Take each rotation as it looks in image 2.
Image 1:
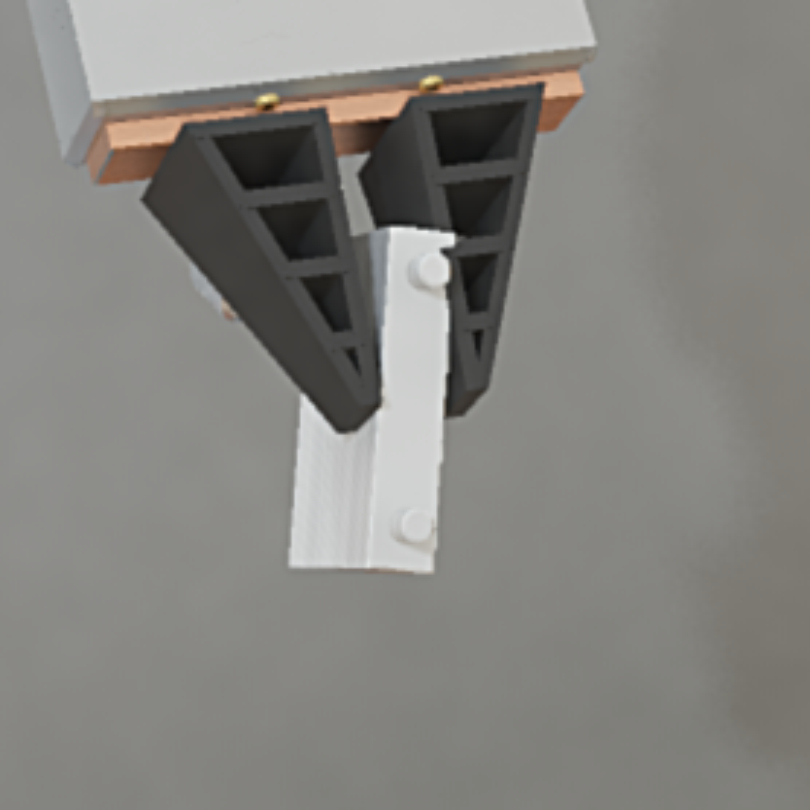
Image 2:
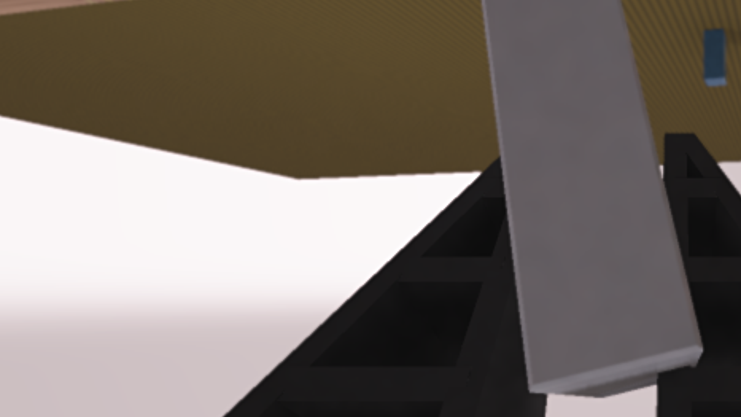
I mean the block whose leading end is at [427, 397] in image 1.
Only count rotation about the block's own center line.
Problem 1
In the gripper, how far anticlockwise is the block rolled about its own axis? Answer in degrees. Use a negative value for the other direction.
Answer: 13
